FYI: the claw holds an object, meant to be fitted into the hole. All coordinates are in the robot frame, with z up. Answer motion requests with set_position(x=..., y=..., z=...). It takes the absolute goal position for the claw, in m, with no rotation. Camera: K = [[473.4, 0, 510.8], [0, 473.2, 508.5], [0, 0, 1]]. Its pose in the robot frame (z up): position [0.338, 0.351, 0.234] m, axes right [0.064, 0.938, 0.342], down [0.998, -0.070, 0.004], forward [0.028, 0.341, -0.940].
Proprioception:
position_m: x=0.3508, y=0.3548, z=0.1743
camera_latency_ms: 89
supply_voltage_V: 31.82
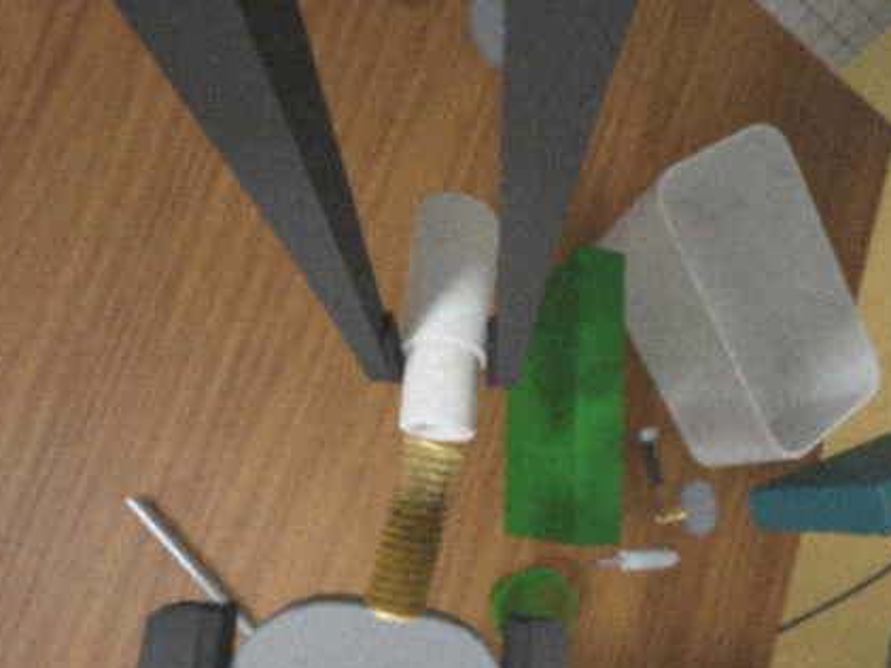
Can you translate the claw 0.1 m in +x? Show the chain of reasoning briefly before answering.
Now at x=0.3508, y=0.3548, z=0.1743
Move by x=0.1000, y=0.0000, z=0.0000
x: 0.3508 + 0.1000 = 0.4508
y: 0.3548 + 0.0000 = 0.3548
z: 0.1743 + 0.0000 = 0.1743
=> set_position(x=0.4508, y=0.3548, z=0.1743)
